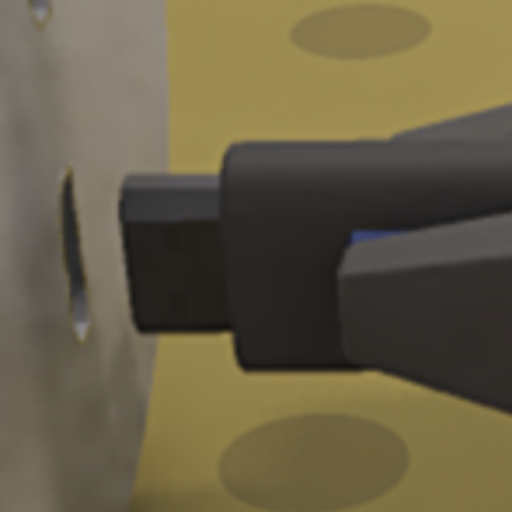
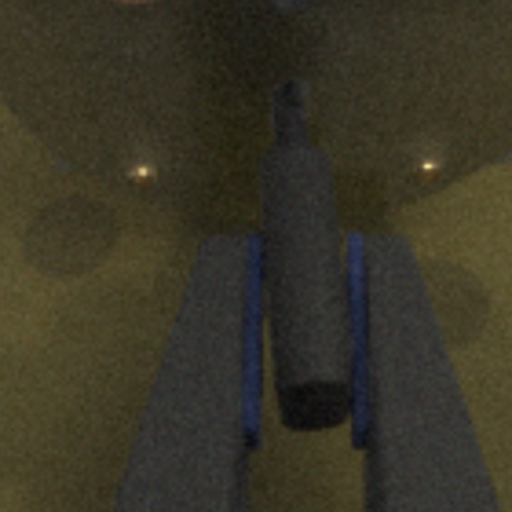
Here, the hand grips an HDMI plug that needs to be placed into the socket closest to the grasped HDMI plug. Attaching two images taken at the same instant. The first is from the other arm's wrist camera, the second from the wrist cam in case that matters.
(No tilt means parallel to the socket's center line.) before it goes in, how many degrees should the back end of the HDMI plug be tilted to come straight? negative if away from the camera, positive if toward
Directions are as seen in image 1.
+3°
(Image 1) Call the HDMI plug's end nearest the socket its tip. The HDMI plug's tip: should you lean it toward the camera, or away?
away
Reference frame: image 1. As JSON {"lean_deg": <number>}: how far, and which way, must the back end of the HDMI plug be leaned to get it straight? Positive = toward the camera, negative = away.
{"lean_deg": 3}
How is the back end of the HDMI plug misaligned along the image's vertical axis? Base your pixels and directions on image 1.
Tilted up
